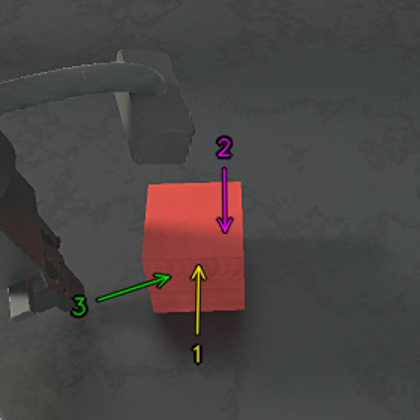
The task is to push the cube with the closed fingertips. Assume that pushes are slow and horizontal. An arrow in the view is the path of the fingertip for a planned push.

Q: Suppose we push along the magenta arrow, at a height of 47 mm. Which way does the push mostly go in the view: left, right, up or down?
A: down

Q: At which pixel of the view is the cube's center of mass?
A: (197, 247)

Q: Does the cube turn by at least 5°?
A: Yes.
